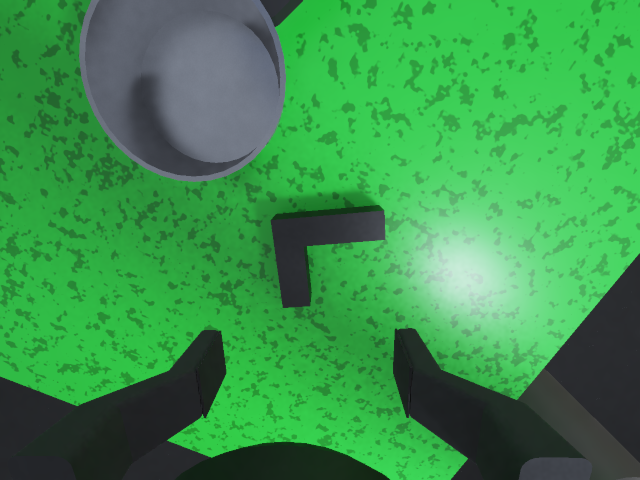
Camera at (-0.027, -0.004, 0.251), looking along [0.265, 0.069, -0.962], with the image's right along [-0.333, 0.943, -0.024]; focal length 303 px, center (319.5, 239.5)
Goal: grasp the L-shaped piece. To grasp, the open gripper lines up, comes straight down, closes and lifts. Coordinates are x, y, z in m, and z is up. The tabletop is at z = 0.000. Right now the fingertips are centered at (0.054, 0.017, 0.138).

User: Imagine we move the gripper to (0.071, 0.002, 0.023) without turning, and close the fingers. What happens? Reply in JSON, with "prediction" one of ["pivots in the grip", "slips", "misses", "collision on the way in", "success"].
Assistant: {"prediction": "success"}

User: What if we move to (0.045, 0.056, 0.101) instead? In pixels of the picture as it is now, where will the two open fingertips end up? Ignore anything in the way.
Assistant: (317, 320) and (451, 318)

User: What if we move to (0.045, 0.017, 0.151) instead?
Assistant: (218, 356) and (410, 355)

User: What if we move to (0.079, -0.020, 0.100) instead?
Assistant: (172, 327) and (301, 325)

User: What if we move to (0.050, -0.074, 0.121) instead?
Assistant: (50, 265) and (207, 262)

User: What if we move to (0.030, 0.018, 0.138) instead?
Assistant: (241, 307) and (419, 305)

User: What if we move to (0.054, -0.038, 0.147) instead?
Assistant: (84, 325) and (269, 323)

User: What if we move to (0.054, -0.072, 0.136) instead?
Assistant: (25, 286) and (197, 284)

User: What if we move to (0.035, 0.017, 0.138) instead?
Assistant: (235, 316) and (411, 314)
